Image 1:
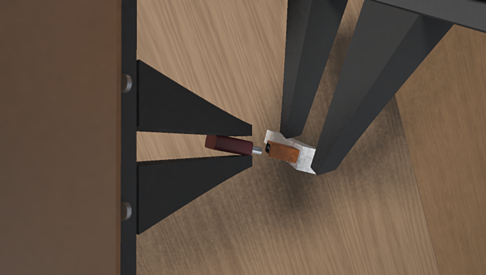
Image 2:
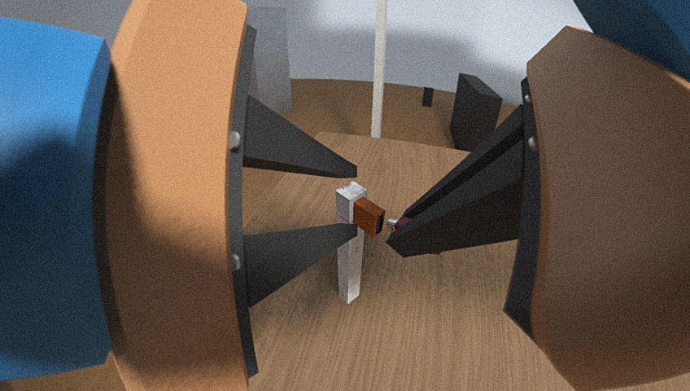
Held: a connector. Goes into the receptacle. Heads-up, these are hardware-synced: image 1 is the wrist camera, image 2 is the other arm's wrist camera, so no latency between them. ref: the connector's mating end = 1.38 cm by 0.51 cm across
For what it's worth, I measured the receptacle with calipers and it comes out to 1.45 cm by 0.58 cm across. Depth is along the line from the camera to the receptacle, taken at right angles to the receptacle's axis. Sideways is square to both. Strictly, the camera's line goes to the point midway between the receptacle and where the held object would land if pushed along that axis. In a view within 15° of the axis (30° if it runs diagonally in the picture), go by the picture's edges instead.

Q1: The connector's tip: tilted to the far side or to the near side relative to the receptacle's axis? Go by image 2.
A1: far side

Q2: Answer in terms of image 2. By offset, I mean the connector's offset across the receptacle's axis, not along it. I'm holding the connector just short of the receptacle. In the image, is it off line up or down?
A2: up

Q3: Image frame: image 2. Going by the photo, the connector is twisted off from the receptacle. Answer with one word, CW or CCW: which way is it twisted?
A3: CCW

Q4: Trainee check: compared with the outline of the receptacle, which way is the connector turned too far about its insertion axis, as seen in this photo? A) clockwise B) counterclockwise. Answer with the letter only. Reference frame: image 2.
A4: B

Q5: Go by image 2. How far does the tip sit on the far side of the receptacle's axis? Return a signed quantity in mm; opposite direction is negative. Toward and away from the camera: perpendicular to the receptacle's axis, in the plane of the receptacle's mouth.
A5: 2.7

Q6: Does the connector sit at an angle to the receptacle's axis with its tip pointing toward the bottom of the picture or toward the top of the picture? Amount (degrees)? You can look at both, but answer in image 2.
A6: down, 15°

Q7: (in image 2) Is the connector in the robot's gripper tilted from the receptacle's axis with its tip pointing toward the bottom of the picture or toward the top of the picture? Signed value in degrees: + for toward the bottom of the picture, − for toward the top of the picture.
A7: 15
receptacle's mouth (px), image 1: (267, 147)
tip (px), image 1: (255, 150)
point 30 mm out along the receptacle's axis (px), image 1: (221, 136)
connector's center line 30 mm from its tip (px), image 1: (212, 141)
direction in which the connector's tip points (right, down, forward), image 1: [0.85, 0.18, 0.50]
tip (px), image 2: (392, 229)
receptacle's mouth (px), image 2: (379, 224)
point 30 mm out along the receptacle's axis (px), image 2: (421, 254)
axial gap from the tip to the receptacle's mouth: 6.8 mm
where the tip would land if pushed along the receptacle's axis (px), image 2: (383, 222)
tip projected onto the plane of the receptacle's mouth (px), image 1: (266, 152)

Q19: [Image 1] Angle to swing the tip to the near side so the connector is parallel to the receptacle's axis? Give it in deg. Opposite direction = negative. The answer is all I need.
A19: 25

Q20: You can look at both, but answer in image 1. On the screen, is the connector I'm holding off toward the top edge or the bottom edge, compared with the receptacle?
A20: bottom
